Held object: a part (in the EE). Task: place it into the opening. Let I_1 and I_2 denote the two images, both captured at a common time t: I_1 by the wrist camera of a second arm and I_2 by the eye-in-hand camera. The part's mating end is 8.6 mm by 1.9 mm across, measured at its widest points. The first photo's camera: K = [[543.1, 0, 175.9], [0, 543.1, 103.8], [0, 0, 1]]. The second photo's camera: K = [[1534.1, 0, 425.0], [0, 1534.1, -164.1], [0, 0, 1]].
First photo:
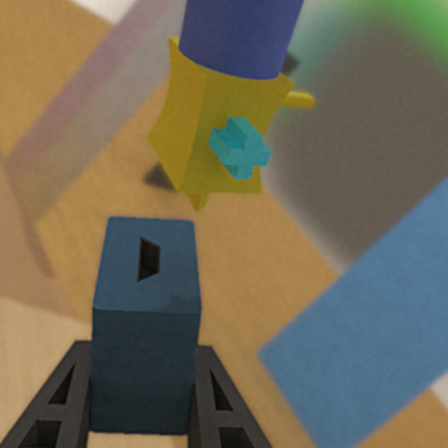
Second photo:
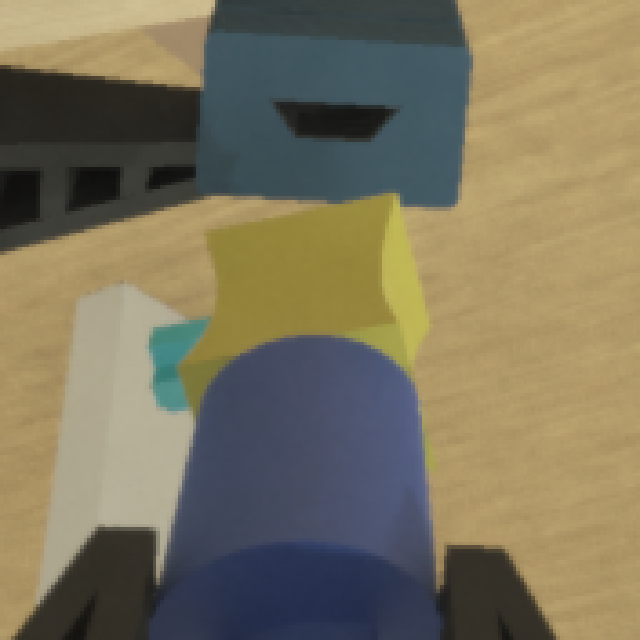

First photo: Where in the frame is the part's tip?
[192, 196]

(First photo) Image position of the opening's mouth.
[149, 258]

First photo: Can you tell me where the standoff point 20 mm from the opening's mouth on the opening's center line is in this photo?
[157, 139]

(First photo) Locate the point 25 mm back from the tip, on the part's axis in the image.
[234, 32]

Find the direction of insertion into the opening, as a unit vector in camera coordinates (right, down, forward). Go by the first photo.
[-0.07, 0.94, 0.34]

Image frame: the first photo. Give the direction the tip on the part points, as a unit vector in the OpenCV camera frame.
[-0.21, 0.91, 0.36]

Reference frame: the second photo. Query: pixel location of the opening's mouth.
[333, 121]

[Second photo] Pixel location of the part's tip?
[320, 239]

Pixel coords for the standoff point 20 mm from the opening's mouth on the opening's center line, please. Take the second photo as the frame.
[334, 219]

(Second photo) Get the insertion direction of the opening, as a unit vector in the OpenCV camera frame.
[-0.06, -0.18, 0.98]

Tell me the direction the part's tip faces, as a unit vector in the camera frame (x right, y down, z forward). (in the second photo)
[-0.03, -0.31, 0.95]

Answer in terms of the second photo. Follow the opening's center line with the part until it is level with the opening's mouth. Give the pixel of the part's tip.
[321, 181]

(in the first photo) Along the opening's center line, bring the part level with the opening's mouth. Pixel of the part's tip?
[186, 262]

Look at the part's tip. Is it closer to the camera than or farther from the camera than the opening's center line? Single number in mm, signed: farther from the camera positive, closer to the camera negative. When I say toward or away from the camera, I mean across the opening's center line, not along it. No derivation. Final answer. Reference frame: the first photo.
0

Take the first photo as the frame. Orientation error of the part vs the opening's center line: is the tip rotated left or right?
Left

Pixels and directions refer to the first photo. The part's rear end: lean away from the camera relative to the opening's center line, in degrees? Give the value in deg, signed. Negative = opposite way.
-1

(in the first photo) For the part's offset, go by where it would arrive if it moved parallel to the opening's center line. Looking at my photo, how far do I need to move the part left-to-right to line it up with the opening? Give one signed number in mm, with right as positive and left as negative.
-6 mm

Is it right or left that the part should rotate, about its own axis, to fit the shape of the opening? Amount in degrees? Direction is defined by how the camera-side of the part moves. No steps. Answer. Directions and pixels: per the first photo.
Left, 18°

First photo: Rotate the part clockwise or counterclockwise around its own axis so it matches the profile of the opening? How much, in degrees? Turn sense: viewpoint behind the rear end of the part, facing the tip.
Clockwise, 18°

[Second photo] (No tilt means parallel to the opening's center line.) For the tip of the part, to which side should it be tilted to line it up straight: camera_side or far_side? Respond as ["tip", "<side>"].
["tip", "far_side"]

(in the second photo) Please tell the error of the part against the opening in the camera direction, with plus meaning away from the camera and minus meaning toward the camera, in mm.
+6 mm

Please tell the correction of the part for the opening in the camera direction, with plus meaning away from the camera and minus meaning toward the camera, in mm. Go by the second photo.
-6 mm
